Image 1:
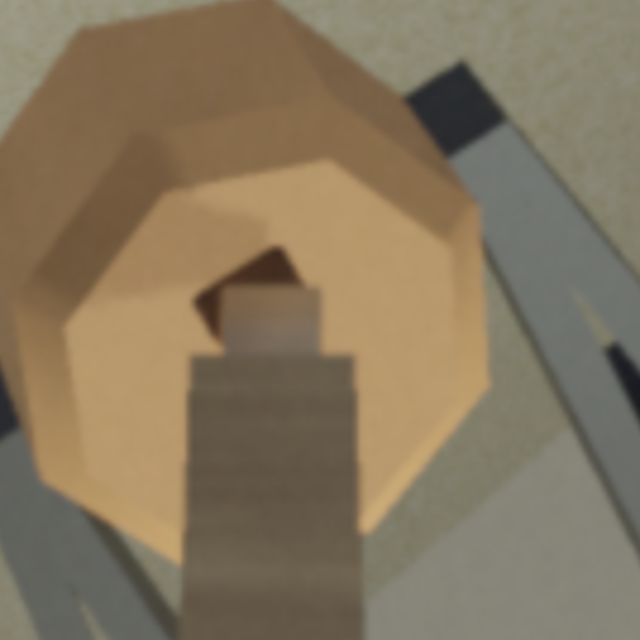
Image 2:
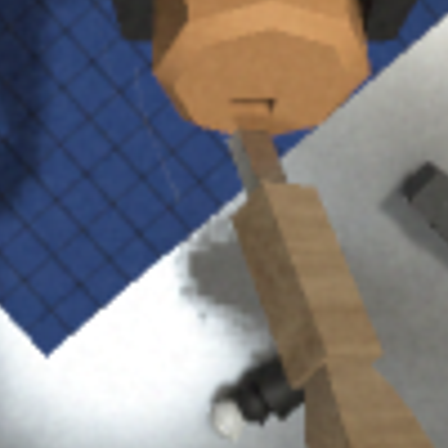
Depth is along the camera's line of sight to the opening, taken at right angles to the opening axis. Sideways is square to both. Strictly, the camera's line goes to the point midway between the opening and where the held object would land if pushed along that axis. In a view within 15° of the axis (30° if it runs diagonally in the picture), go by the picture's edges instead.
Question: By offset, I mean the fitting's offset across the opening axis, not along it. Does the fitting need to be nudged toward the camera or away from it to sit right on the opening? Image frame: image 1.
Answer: Away from it

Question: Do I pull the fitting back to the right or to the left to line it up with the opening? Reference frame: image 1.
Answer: left

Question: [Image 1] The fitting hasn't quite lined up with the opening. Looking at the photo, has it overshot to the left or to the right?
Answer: It has overshot to the right.

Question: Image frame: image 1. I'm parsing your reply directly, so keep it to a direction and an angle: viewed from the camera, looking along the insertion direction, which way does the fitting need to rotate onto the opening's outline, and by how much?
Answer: counterclockwise 27°

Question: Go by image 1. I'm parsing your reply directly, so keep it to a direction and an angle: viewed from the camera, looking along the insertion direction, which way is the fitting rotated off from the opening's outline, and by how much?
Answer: clockwise 27°

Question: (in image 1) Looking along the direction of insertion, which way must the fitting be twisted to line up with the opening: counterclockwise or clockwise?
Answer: counterclockwise

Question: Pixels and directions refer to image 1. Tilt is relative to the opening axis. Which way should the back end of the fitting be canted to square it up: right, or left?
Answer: It should be canted right.
